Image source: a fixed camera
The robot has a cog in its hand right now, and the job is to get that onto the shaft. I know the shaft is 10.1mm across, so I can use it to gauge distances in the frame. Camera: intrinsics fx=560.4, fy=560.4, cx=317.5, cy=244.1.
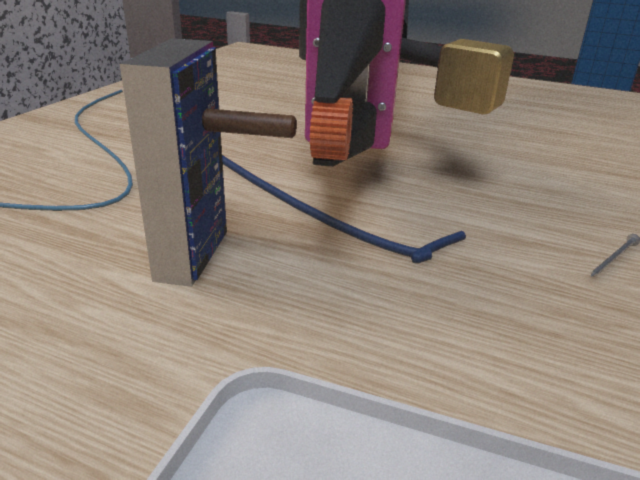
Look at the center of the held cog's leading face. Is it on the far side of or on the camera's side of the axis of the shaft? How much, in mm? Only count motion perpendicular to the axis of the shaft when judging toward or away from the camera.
Can't tell exactly from this view: probably between 8.0 mm to the camera's side and 3.0 mm to the far side. A closer look or another angle would help.

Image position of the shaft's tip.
[295, 127]

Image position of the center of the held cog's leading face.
[314, 127]

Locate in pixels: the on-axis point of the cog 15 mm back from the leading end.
[348, 129]

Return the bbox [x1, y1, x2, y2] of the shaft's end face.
[293, 118, 297, 135]

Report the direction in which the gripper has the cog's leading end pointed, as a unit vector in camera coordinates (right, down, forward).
[-0.99, -0.10, 0.12]

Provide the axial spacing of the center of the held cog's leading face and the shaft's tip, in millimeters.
8.7 mm

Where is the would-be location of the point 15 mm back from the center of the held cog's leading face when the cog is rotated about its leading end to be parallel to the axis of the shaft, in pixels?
[348, 129]

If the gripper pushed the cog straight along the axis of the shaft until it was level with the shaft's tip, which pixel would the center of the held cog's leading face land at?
[295, 125]
